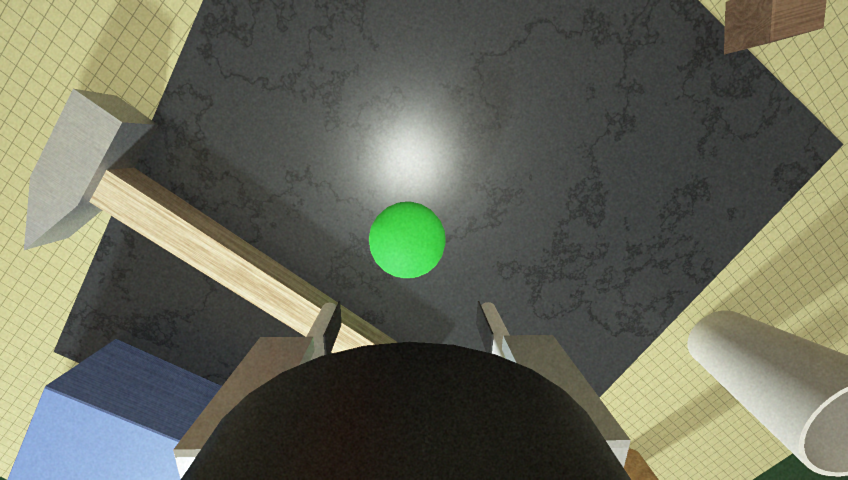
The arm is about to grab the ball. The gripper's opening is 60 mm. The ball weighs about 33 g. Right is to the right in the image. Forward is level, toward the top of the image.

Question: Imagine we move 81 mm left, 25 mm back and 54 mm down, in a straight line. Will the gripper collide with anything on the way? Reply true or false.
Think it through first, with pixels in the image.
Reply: Path of the gripper's tip: [409, 312] to [277, 307]
Height above the table: 89 mm to 34 mm
Nothing is in the way.
Answer: false

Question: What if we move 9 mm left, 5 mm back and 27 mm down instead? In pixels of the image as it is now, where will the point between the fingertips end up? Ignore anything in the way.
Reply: [392, 297]

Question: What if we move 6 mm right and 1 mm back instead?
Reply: [422, 314]

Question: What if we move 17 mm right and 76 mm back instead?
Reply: [444, 445]

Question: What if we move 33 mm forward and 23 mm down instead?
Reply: [408, 227]

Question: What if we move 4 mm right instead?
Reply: [418, 312]

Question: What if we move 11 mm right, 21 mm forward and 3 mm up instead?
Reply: [434, 270]

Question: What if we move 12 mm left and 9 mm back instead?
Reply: [382, 330]
